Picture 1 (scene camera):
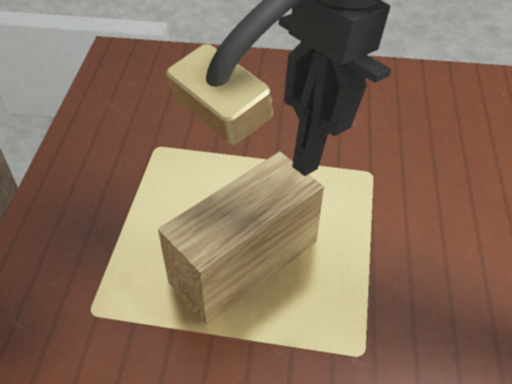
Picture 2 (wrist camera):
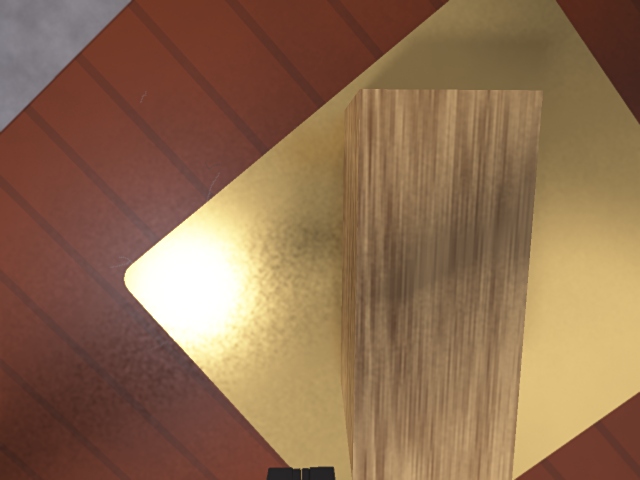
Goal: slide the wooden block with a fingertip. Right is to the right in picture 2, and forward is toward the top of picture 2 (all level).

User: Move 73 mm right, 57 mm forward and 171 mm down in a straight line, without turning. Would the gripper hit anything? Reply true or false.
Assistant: true
